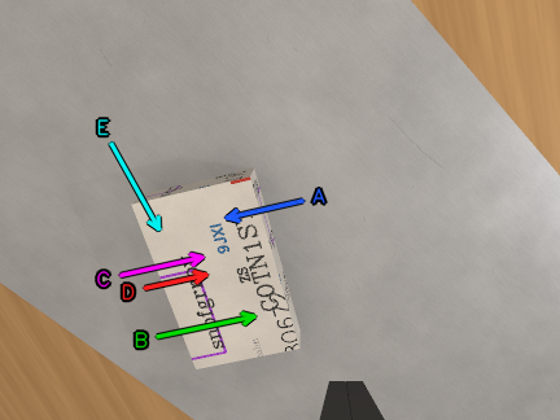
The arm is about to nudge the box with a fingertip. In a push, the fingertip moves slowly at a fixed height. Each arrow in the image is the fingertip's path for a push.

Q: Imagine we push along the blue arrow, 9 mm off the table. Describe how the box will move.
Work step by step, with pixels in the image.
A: The push goes from (302, 200) to (227, 217).
In the image, it goes mostly left.
The center of mass is at (223, 273).
The push's line passes above the center of mass.
Pushing left, above the center of mass, turns it counterclockwise.
Answer: It slides, and turns counterclockwise by about 20° (seen from above).
